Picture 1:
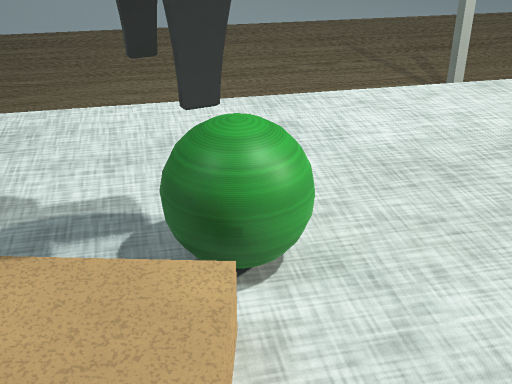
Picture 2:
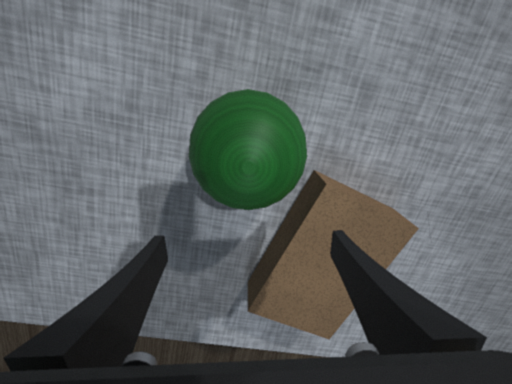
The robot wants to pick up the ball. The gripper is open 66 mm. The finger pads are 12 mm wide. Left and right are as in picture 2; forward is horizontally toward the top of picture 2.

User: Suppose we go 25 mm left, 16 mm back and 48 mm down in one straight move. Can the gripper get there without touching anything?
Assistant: Yes
